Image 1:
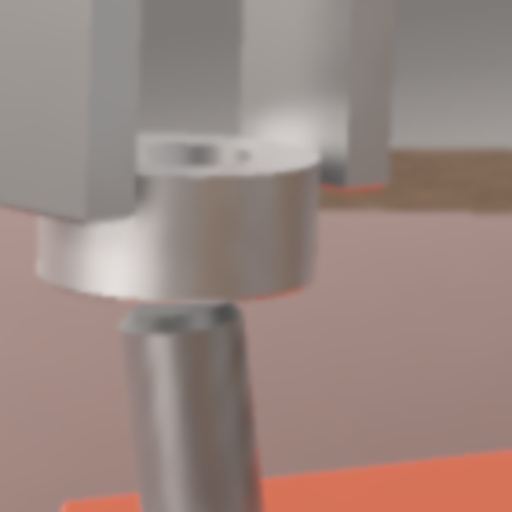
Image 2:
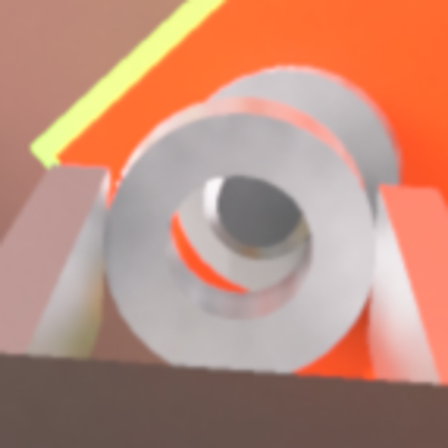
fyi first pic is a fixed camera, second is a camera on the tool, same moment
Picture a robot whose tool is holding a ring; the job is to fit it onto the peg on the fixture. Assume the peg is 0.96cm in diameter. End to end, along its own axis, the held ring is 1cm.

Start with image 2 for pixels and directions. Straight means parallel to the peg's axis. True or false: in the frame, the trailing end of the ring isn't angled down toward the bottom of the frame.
False

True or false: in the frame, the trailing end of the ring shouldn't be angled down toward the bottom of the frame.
True

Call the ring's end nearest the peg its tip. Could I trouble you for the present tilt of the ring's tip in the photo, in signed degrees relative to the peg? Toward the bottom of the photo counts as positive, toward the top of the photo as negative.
-5°

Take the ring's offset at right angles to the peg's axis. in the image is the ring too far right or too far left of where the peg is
too far left

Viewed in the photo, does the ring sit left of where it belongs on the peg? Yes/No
Yes

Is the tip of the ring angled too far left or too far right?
Too far left

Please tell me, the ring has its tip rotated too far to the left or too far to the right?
Too far to the left.

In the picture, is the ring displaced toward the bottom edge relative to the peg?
Yes
